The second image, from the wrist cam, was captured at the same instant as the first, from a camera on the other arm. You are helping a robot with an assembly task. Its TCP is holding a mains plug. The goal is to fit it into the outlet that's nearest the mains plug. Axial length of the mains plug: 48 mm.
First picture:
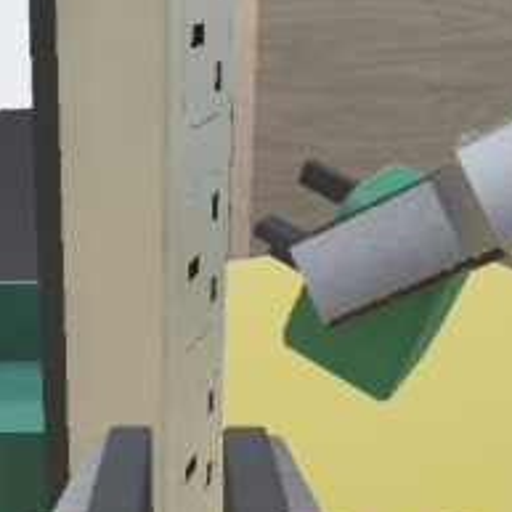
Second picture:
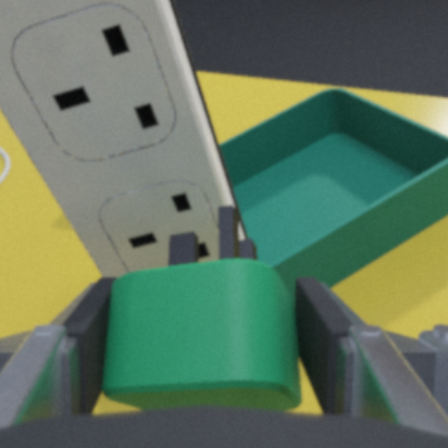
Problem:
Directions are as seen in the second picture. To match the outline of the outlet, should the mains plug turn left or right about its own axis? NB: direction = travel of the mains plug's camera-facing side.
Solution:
right

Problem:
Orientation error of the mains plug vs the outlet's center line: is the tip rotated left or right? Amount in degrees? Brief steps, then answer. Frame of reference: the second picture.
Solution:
Tip at (207, 231)
30 mm back along its center line: (207, 332)
If it were straight, that would be at (216, 311)
The difference has a component of 8.3 px left
At about 3.87 px/mm, that's 8.3 / 3.87 = 2.1 mm
Its back end leans asin(2.1 / 30) = 4° that way, so its tip points right
=> right, 4°

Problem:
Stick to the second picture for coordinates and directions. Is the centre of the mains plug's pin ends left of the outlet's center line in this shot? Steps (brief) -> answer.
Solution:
Tip at (207, 231), outlet at (164, 234)
Gap along the axis ≈ 13.3 mm
Pushed straight in, it lands at (204, 204)
Its miss has a component of 42.3 px right
Scale that way ≈ 3.08 px/mm
Offset = 42.3 / 3.08 = 13.7 mm
=> no

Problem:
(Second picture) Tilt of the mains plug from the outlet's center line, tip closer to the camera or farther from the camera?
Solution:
closer

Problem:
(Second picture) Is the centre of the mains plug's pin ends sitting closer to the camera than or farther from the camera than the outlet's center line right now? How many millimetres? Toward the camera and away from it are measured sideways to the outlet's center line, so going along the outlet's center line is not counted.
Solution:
closer, 12.0 mm

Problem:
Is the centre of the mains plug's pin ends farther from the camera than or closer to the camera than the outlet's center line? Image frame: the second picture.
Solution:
closer
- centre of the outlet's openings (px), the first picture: (203, 259)
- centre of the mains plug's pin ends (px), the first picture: (273, 215)
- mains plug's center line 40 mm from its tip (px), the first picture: (414, 293)
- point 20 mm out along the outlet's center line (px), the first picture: (283, 268)
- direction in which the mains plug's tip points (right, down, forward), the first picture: [-0.82, -0.49, 0.30]
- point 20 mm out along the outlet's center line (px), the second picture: (164, 279)
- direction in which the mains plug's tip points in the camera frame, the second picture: [0.00, -0.87, 0.48]
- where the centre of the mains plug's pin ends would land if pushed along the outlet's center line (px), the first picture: (222, 210)
